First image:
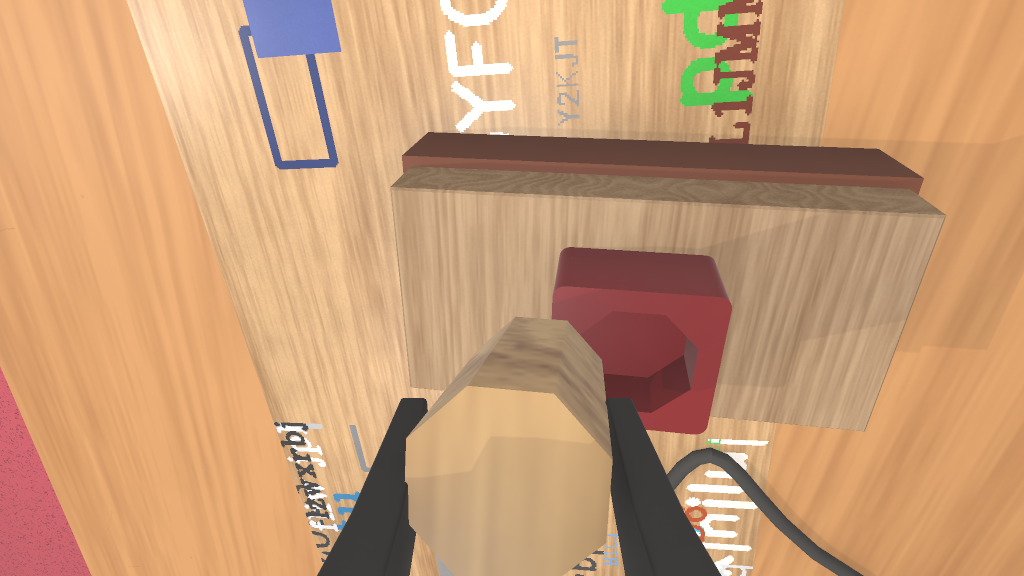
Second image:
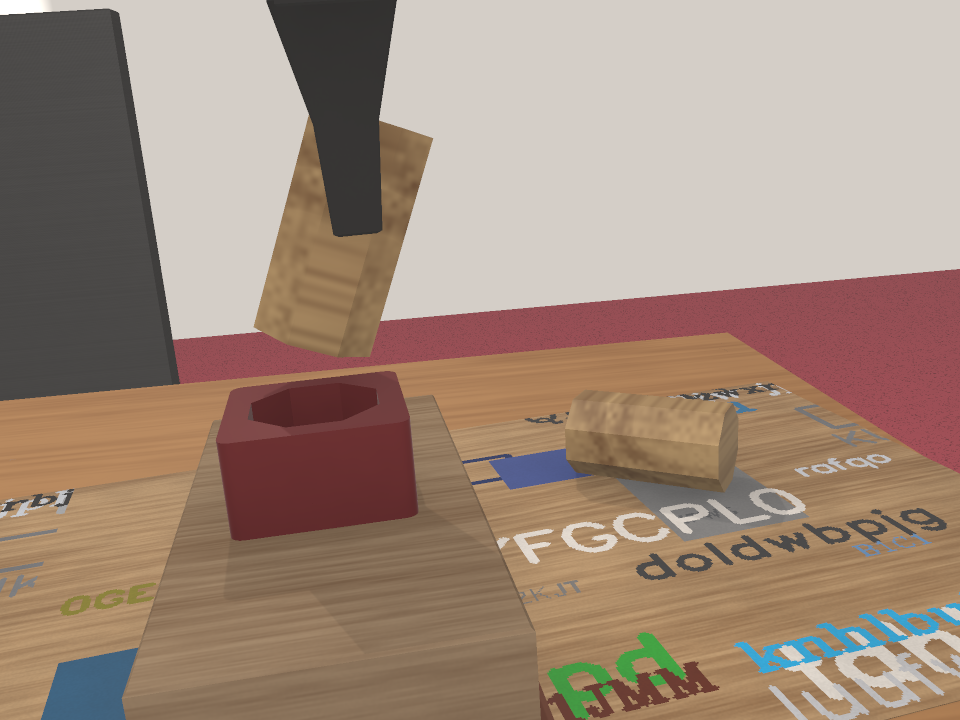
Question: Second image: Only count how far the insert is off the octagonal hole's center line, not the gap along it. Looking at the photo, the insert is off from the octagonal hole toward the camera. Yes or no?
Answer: No

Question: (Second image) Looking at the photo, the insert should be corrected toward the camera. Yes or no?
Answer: Yes

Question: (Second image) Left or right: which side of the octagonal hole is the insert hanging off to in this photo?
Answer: right

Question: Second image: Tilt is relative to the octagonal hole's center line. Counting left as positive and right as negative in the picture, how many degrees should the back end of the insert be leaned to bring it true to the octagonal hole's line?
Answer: 21°

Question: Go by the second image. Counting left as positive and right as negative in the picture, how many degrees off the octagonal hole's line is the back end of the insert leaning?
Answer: -21°

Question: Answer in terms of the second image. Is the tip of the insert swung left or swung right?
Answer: It's swung left.
